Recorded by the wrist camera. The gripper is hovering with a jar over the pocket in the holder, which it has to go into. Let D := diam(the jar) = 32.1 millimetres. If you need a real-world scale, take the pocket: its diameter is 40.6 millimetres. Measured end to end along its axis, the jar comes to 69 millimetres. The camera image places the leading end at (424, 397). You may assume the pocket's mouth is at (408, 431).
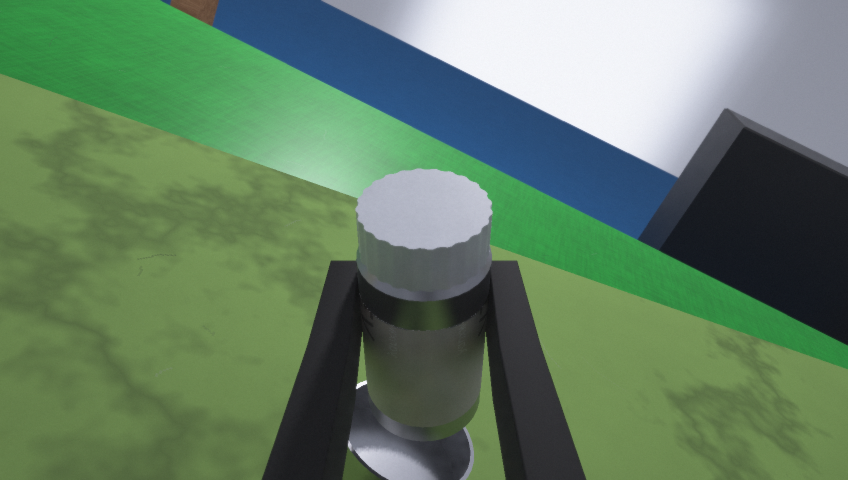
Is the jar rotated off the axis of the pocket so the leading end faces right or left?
right
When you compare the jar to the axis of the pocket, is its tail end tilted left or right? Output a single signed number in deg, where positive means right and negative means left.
-17
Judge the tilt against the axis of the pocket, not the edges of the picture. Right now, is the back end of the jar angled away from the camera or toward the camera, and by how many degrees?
Toward the camera, 19 degrees
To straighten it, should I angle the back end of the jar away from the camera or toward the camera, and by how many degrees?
Away from the camera, 19 degrees
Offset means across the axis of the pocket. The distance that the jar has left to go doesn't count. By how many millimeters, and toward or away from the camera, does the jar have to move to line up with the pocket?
2 mm toward the camera.
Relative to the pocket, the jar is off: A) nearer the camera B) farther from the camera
B
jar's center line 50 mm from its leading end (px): (424, 268)
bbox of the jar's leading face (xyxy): [376, 359, 472, 439]
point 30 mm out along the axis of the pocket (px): (449, 357)
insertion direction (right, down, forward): [-0.39, 0.81, 0.44]
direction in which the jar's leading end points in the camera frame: [0.00, 0.78, 0.63]
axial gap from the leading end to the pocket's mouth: 12 mm
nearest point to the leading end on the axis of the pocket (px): (424, 402)
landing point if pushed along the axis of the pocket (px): (408, 425)
